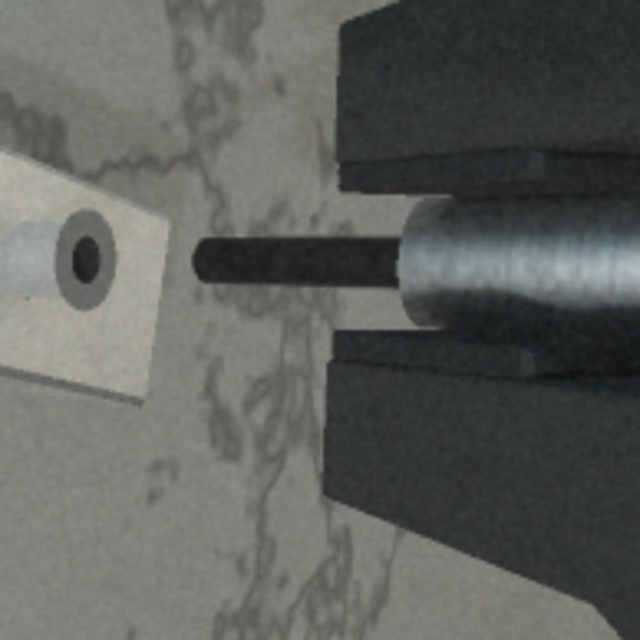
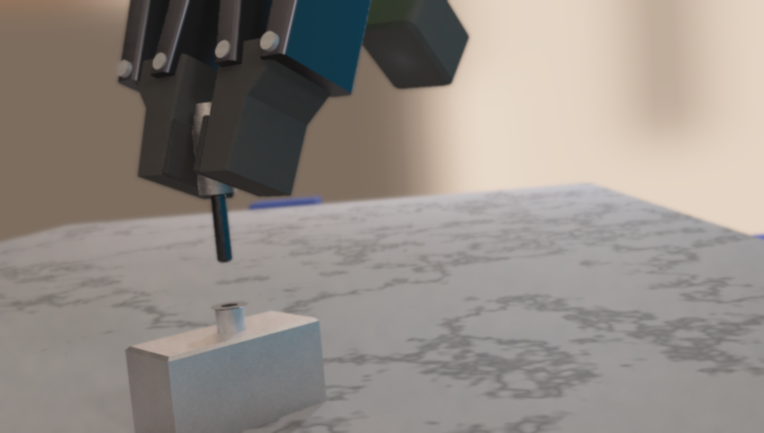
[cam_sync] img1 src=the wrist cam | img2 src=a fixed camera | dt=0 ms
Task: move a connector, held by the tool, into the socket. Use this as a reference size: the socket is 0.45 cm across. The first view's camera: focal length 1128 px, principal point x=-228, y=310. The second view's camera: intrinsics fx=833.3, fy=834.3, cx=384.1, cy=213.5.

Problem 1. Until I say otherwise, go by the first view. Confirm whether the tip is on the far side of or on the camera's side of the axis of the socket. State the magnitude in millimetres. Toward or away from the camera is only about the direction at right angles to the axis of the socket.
Camera's side, 0.1 mm
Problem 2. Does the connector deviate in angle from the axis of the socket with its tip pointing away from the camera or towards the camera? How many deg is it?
0°
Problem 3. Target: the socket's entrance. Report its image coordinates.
x=86, y=260
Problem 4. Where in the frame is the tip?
x=199, y=260
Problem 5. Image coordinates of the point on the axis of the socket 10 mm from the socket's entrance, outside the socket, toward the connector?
x=183, y=261
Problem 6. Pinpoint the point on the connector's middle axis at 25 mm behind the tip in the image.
x=536, y=264
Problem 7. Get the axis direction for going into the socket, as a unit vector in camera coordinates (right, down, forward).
[-0.63, -0.05, 0.78]
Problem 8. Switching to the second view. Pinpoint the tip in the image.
x=225, y=261
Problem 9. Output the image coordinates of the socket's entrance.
x=229, y=305
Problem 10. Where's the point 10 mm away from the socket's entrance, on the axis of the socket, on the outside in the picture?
x=225, y=267
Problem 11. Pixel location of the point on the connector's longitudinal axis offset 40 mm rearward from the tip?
x=208, y=107
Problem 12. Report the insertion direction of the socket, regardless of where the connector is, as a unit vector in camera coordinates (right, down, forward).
[0.09, 0.99, 0.09]
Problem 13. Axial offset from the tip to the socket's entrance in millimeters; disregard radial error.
11.6 mm
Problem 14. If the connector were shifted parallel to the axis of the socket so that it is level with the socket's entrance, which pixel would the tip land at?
x=229, y=305
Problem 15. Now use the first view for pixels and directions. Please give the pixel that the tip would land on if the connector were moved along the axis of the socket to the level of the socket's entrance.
x=85, y=258
